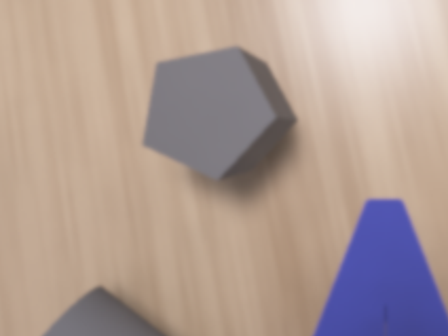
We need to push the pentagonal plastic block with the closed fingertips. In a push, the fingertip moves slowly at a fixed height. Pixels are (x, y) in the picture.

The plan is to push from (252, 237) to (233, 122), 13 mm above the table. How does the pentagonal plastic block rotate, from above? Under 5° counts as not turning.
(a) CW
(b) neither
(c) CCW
b

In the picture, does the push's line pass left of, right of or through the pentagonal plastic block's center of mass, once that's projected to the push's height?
Through it

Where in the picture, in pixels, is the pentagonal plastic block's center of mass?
(226, 112)

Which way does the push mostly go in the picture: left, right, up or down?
up
